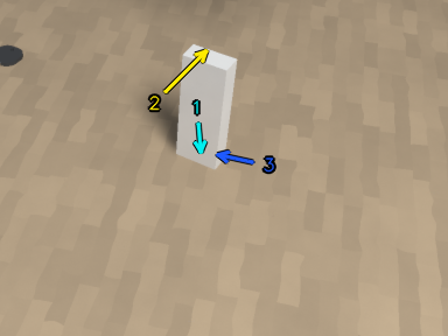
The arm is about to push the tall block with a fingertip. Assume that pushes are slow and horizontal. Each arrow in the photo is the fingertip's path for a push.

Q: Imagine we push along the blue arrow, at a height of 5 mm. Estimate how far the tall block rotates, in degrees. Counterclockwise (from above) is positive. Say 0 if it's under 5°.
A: 0
